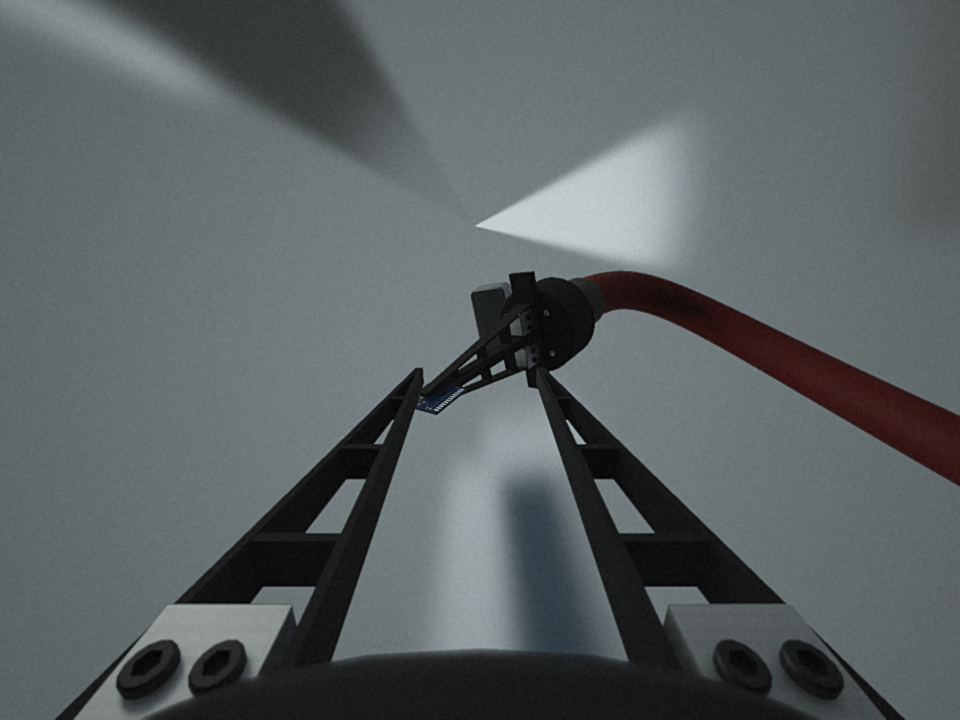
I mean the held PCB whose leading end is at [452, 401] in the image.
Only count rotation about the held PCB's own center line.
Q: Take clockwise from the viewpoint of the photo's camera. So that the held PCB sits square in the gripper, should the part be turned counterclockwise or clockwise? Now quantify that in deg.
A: 5° clockwise

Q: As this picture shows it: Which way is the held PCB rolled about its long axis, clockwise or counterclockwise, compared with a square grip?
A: Counterclockwise

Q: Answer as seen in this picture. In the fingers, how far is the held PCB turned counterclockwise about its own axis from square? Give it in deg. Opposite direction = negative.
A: 5

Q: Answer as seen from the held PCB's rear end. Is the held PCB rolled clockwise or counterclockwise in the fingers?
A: Clockwise

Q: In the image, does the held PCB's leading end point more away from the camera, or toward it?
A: Toward
